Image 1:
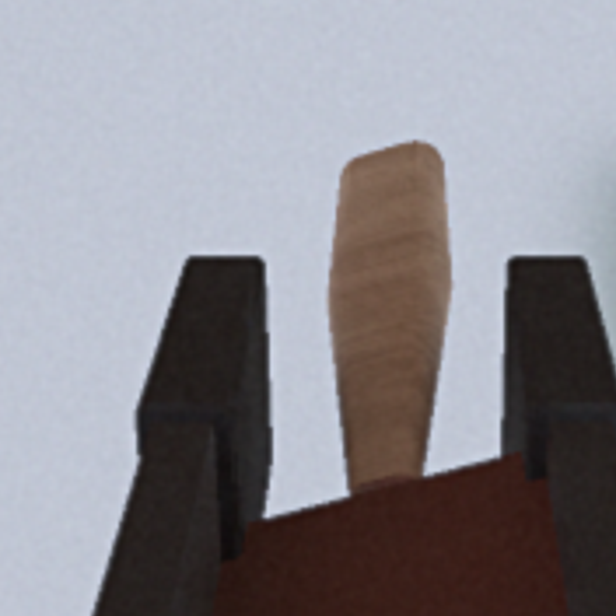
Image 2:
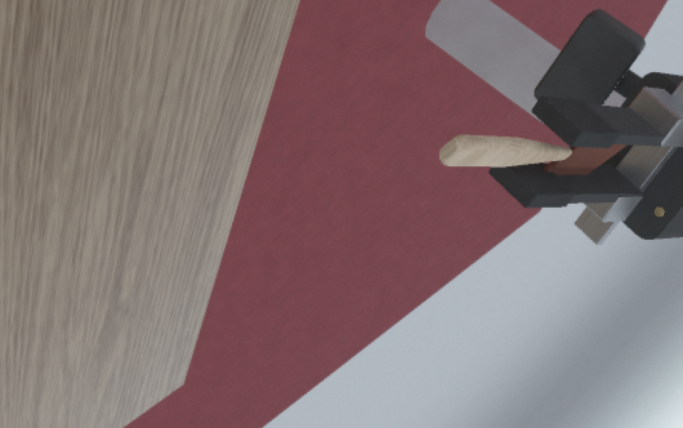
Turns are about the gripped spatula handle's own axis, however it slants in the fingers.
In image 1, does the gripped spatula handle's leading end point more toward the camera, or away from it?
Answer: away
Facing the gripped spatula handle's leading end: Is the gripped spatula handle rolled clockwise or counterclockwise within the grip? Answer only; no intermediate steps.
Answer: clockwise
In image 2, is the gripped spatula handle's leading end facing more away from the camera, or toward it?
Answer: toward
